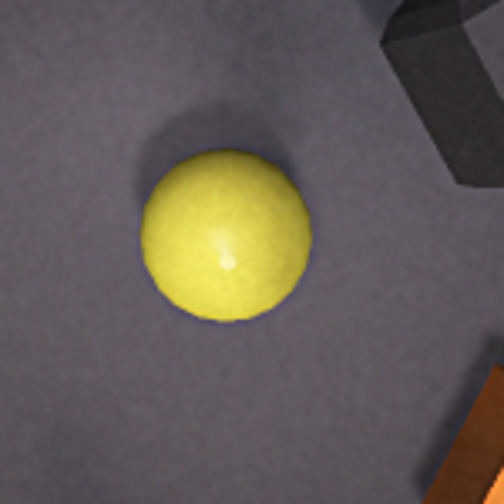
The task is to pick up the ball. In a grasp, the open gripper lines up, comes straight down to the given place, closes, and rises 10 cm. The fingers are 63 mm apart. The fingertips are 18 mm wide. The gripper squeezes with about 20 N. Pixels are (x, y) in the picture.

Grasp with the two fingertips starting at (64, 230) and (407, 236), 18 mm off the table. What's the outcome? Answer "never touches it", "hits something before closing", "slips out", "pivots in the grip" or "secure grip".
secure grip
